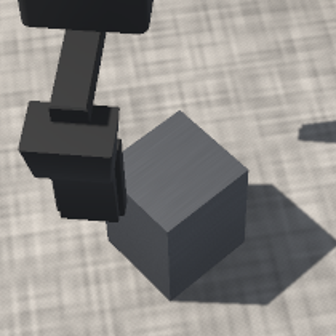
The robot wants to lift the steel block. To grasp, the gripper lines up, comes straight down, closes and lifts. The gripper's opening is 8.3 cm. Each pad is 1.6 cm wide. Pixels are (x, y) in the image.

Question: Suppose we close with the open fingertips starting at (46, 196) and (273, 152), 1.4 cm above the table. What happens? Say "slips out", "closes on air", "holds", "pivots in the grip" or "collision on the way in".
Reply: slips out
